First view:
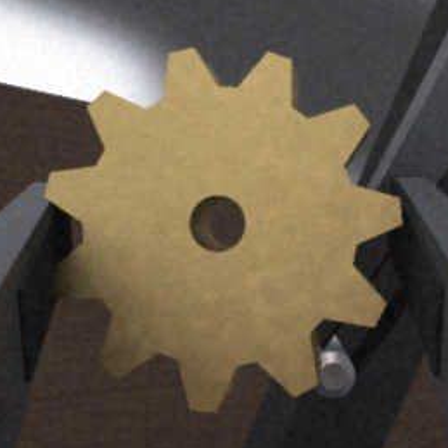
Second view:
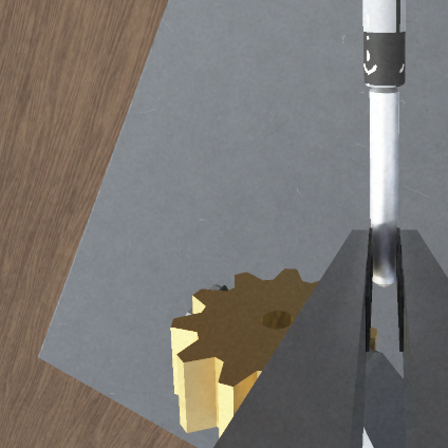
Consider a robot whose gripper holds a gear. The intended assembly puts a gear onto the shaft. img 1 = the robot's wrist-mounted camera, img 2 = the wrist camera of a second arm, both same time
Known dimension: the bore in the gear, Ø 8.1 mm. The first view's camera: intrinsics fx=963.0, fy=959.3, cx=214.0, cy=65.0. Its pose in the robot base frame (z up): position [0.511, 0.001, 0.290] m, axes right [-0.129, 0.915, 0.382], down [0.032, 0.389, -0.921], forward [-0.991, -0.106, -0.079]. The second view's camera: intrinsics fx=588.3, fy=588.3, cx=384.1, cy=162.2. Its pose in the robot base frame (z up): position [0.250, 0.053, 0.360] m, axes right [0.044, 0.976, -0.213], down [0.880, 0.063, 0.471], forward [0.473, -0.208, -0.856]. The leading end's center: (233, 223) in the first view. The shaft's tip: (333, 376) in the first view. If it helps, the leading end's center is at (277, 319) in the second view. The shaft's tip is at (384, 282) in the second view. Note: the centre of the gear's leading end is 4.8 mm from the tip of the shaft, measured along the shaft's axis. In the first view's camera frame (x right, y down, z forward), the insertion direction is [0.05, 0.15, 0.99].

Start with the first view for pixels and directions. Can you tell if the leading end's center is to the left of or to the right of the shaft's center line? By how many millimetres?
left, 16.0 mm
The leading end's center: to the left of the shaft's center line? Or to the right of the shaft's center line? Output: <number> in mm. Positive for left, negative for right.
+16.0
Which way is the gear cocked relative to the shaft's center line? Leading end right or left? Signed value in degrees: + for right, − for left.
+4.8
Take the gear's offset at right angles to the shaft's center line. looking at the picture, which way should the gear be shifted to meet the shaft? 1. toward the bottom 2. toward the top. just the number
1
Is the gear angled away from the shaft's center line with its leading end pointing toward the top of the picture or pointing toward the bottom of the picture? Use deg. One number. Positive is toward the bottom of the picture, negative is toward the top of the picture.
+0.5
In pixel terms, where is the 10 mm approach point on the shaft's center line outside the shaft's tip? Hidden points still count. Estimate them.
(337, 387)
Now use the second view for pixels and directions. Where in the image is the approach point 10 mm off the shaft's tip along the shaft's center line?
(384, 315)
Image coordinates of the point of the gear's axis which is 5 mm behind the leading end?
(277, 336)
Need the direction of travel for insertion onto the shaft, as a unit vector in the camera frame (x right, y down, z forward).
[0.00, -0.96, -0.29]
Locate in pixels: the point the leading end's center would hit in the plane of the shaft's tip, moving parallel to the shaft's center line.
(276, 303)
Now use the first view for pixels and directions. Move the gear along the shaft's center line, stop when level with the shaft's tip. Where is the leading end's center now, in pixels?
(234, 222)
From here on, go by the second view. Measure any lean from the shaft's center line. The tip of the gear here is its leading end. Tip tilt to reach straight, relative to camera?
2.8° away from the camera.
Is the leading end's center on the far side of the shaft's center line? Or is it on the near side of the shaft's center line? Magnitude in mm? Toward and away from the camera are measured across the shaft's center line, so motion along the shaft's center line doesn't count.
near side, 7.8 mm
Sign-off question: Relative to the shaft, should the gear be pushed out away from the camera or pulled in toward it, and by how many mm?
Out away from the camera, 7.8 mm
